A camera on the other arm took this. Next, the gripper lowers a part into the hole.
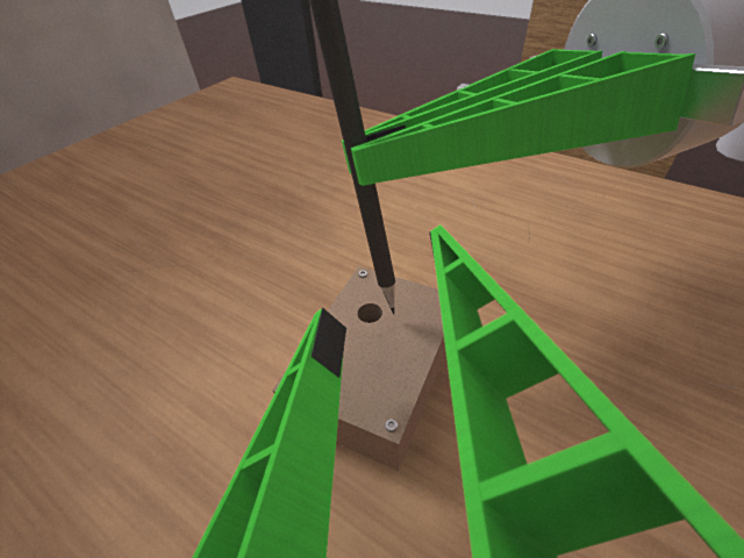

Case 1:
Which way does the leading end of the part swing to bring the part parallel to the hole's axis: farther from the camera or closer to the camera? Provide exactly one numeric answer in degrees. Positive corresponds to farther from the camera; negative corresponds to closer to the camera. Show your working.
Leading end at (393, 313)
50 mm back along its center line: (373, 223)
If it were straight, that would be at (392, 233)
The difference has a component of 14.0 px farther from the camera
At about 1.55 px/mm, that's 14.0 / 1.55 = 9.0 mm
Its tail end leans asin(9.0 / 50) = 10° that way, so its leading end points closer to the camera
So: 10

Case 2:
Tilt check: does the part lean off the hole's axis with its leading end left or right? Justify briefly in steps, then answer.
Leading end at (393, 313)
50 mm back along its center line: (373, 223)
If it were straight, that would be at (392, 233)
The difference has a component of 17.9 px left
At about 2.48 px/mm, that's 17.9 / 2.48 = 7.2 mm
Its tail end leans asin(7.2 / 50) = 8° that way, so its leading end points right
So: right

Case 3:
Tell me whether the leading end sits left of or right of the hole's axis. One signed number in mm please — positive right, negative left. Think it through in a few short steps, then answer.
Leading end at (393, 313), hole at (369, 312)
Gap along the axis ≈ 5.2 mm
Pushed straight in, it lands at (393, 320)
Its miss has a component of 23.6 px right
Scale that way ≈ 1.99 px/mm
Offset = 23.6 / 1.99 = 11.9 mm
So: 11.9

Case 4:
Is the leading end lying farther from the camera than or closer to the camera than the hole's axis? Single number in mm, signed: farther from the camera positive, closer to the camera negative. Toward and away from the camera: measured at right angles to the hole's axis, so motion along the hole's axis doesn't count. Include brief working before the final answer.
Leading end at (393, 313), hole at (369, 312)
Gap along the axis ≈ 5.2 mm
Pushed straight in, it lands at (393, 320)
Its miss has a component of 9.0 px closer to the camera
Scale that way ≈ 1.55 px/mm
Offset = 9.0 / 1.55 = 5.8 mm
So: -5.8

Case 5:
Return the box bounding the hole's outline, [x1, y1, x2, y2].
[357, 303, 382, 322]

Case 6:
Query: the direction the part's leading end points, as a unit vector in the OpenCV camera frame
[0.18, 0.79, 0.59]

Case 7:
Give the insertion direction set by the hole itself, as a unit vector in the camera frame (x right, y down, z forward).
[0.03, 0.69, 0.73]

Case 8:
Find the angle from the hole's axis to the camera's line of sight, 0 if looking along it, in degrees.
40
